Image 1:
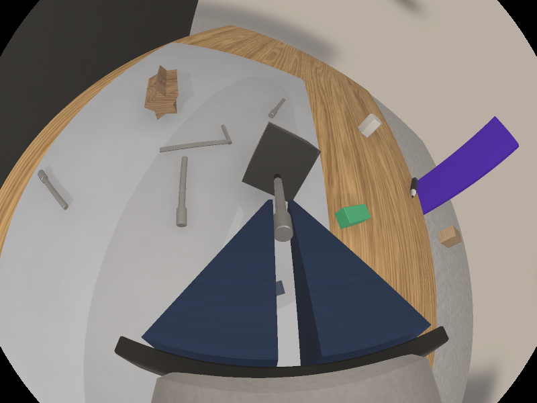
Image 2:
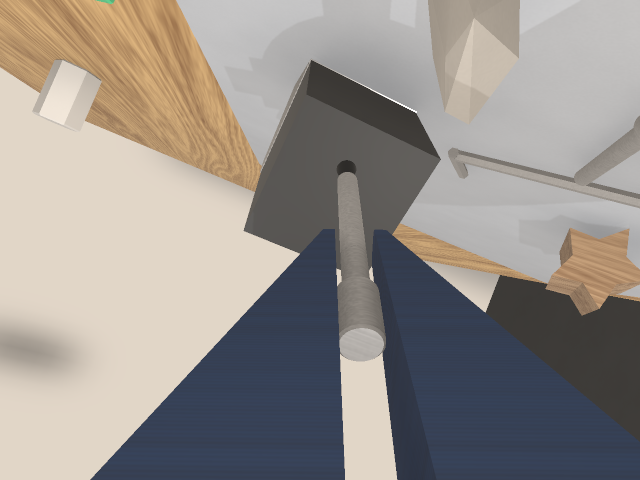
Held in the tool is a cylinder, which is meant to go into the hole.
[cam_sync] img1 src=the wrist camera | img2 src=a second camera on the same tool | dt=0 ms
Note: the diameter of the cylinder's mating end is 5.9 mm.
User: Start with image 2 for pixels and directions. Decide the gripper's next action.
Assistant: It's lined up and straight, so slide it straight in.
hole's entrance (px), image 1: (277, 177)
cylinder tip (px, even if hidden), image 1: (277, 181)
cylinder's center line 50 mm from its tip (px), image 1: (281, 213)
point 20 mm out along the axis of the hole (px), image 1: (278, 186)
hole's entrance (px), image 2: (346, 169)
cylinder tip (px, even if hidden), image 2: (347, 180)
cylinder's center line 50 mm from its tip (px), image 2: (355, 282)
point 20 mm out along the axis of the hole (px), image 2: (348, 198)
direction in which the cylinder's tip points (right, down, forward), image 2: [0.01, -0.51, 0.86]
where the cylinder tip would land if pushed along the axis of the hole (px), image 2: (346, 169)
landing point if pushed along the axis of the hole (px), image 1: (277, 177)
